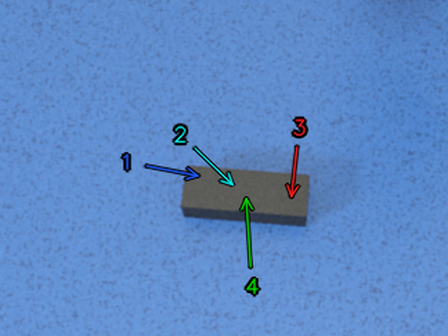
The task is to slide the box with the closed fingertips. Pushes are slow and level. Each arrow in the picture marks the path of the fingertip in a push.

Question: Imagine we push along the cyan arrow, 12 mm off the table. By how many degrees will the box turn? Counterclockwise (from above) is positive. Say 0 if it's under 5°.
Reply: 23
